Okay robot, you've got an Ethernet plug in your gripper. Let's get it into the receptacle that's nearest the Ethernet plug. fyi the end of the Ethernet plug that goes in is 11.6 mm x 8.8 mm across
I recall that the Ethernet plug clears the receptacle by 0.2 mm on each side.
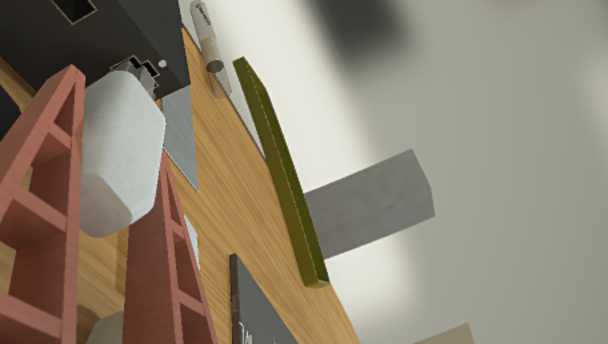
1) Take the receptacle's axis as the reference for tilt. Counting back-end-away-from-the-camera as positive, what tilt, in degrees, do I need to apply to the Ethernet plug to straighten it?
16 degrees
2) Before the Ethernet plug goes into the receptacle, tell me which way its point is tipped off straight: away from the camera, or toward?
Away
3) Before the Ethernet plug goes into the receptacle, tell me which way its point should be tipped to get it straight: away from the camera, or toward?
Toward
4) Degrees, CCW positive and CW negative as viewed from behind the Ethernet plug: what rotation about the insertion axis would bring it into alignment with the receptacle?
-4°
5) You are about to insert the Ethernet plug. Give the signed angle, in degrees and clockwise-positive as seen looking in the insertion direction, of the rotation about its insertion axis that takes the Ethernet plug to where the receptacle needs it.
+4°
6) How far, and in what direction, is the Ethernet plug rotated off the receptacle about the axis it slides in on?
4 degrees counterclockwise
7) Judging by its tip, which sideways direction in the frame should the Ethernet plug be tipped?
Left
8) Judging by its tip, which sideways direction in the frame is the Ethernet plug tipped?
Right
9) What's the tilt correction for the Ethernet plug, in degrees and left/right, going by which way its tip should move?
8° left
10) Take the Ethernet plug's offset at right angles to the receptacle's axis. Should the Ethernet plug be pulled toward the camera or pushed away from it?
pushed
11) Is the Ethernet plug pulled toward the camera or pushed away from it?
pulled
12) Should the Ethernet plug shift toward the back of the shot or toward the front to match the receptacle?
Toward the back
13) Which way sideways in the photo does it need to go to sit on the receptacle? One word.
right
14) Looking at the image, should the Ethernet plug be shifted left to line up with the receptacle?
No
